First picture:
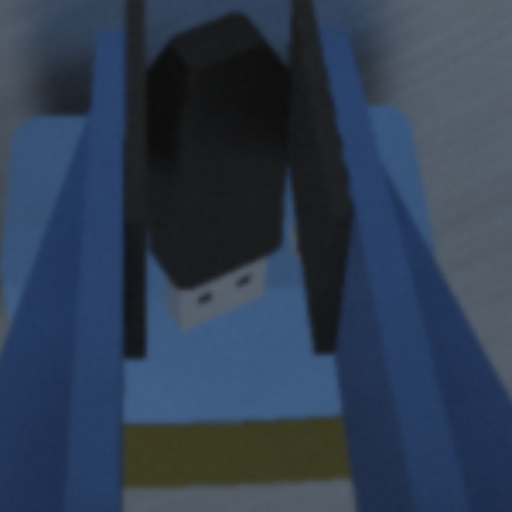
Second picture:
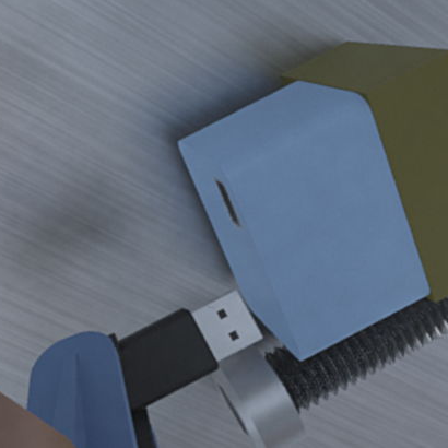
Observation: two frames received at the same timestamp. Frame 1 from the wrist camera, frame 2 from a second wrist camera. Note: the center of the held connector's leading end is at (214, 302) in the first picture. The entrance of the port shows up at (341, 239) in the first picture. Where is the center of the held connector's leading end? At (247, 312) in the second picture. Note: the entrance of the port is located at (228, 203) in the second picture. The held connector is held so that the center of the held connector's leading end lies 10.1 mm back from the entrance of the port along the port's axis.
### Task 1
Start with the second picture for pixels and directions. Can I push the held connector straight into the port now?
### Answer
Not yet. Twist the held connector 27 degrees clockwise, as seen from its rear end. Move the held connector 24.4 mm toward the top of the picture and 4.7 mm away from the viewer. Then slide it straight in.

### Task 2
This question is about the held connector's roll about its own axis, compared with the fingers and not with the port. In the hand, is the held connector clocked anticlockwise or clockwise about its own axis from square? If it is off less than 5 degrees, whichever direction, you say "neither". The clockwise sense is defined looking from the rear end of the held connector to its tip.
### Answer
Anticlockwise

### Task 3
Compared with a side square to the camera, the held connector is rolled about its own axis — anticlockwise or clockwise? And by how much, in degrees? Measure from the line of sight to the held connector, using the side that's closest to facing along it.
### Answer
Clockwise, 9 degrees
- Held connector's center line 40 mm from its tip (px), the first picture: (216, 93)
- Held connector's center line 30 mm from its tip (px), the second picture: (131, 372)
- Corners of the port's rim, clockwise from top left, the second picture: (215, 178), (223, 184), (241, 228), (232, 221)
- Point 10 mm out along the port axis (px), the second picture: (192, 221)
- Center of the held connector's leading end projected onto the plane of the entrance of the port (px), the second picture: (286, 292)
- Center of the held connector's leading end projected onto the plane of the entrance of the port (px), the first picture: (214, 343)
